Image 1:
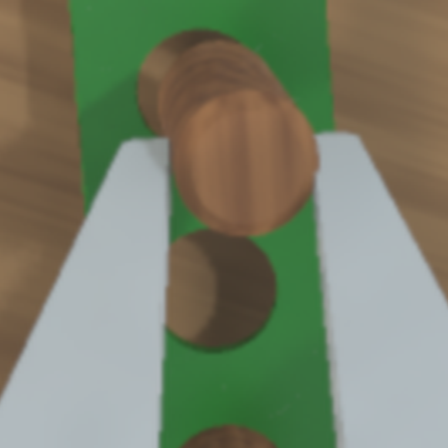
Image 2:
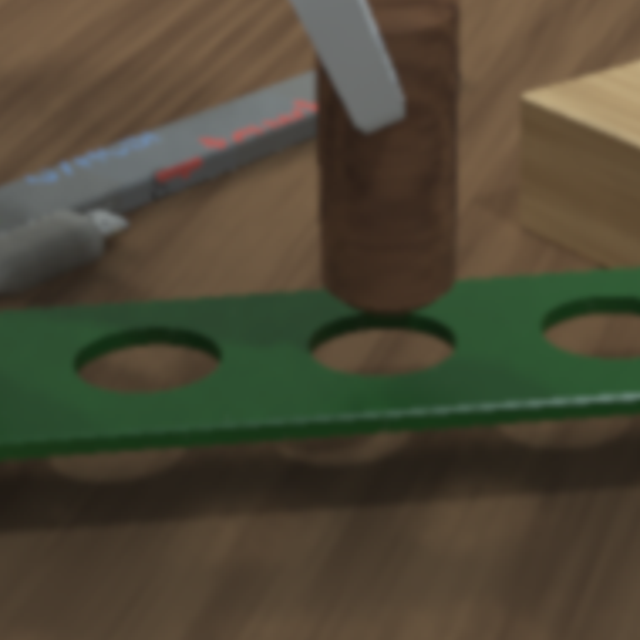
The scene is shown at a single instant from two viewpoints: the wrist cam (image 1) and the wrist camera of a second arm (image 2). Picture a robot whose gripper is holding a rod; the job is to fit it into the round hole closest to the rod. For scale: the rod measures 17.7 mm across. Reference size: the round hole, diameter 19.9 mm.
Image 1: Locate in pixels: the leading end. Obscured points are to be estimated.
[216, 98]
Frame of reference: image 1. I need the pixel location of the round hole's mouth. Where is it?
[200, 92]
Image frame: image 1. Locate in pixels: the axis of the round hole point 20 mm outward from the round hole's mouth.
[196, 121]
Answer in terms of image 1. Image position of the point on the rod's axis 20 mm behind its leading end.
[230, 127]
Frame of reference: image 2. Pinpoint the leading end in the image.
[388, 288]
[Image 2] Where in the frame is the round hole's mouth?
[382, 342]
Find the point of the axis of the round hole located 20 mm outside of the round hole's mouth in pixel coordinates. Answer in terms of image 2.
[378, 202]
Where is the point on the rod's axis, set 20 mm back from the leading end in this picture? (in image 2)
[387, 149]
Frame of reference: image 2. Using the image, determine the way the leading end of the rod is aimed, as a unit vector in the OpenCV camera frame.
[0.03, 0.82, 0.58]
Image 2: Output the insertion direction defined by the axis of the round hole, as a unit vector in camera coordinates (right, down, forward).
[0.04, 0.87, 0.49]
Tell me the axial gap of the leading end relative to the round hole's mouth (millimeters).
9.1
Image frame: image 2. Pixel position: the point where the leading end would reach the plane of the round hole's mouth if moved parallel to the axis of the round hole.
[390, 351]
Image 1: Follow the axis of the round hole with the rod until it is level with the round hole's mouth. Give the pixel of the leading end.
[217, 85]
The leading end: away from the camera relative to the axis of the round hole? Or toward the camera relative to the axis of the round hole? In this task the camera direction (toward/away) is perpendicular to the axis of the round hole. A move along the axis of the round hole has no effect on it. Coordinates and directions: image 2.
toward
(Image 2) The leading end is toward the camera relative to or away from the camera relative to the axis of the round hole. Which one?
toward
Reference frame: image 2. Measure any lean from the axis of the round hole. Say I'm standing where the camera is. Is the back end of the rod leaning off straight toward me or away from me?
Toward
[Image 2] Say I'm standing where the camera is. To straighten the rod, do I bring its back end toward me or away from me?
Away
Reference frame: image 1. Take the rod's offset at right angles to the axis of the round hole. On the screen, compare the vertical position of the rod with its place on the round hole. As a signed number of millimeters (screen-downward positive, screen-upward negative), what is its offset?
-1.0 mm
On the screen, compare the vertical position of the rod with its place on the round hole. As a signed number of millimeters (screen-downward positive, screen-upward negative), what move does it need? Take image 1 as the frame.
+1.0 mm
